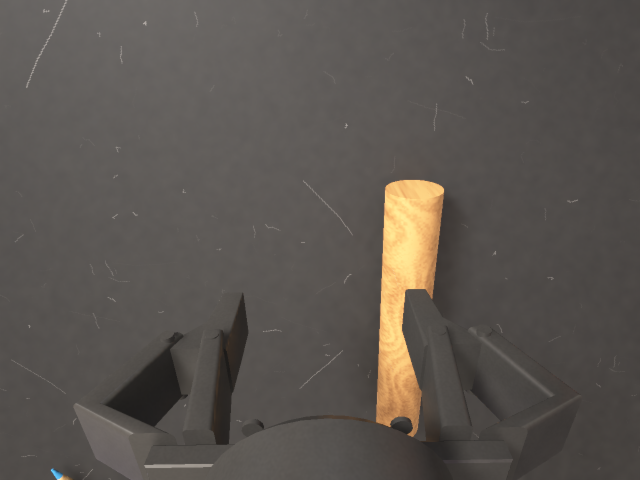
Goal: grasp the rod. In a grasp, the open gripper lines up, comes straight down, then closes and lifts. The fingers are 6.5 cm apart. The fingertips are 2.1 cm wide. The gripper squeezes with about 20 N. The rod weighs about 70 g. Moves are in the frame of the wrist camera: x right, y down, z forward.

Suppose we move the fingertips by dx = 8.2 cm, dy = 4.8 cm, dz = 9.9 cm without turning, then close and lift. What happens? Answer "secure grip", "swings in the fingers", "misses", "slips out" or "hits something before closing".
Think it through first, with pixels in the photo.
Open fingertips: (396, 357) and (494, 355)
Their height above the table: 0.7 cm
Way in: a finger hits the rod at (404, 371).
Answer: hits something before closing

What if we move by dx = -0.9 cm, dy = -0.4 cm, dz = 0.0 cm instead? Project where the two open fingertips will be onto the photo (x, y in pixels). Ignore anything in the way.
(224, 303) and (381, 300)

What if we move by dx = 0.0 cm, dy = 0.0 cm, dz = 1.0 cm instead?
(250, 310) and (398, 307)
